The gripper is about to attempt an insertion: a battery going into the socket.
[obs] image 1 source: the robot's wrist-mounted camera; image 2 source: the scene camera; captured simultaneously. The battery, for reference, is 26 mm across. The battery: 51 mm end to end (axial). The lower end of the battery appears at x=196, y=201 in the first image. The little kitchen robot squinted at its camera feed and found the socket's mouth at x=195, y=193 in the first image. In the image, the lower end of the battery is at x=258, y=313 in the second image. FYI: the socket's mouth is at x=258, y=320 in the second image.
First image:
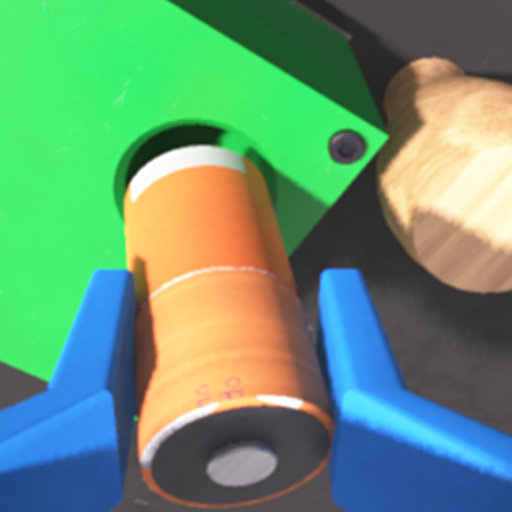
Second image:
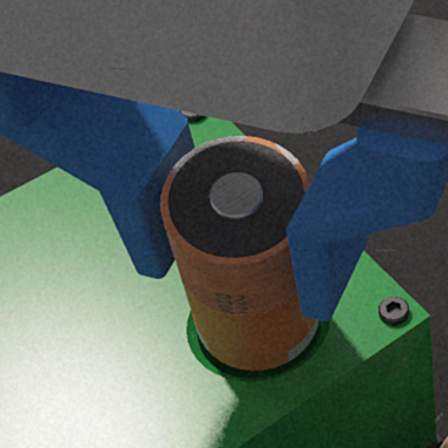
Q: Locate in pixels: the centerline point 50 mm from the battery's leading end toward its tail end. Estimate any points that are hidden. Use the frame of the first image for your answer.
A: x=241, y=458
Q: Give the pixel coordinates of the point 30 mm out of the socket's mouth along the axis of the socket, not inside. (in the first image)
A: x=187, y=297
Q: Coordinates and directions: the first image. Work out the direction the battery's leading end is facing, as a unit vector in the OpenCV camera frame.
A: [-0.15, -0.61, 0.78]
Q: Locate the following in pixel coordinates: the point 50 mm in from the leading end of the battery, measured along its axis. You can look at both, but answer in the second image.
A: x=236, y=197
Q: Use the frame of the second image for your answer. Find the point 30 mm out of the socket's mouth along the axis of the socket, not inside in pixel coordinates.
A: x=236, y=230
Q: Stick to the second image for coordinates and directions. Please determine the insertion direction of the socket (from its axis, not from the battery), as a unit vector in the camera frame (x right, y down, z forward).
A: [0.01, 0.66, 0.75]
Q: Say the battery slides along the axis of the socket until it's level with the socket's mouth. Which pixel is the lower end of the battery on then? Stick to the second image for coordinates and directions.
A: x=259, y=321
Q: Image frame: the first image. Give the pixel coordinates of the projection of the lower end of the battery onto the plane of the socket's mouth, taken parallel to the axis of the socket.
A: x=197, y=193
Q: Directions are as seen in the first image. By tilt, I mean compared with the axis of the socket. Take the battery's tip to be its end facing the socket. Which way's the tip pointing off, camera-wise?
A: Toward the camera.
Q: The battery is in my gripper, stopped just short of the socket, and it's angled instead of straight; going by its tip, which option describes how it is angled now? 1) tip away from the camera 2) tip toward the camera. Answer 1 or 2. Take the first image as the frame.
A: 2
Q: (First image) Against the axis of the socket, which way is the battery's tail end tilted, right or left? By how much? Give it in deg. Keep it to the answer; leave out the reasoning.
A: right, 9°
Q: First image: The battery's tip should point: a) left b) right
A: b
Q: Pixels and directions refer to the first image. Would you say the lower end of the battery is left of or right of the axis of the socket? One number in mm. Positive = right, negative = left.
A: 0
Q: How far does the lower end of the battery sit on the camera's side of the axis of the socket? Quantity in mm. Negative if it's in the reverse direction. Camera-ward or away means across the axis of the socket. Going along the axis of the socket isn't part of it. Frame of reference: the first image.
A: 0
